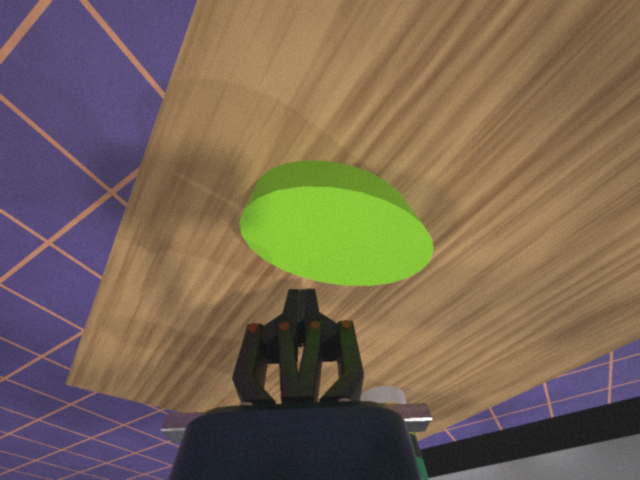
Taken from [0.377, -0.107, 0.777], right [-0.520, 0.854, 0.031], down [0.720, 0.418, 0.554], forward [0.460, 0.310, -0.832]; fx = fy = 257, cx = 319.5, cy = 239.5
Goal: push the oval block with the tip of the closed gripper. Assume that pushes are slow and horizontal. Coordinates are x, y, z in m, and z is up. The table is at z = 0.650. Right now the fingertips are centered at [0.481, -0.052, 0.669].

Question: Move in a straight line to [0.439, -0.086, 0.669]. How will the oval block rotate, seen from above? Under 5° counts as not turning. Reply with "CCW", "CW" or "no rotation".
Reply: CW

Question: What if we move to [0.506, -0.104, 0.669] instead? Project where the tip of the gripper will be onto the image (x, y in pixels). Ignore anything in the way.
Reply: [203, 298]

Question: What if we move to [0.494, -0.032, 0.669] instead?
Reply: [320, 325]
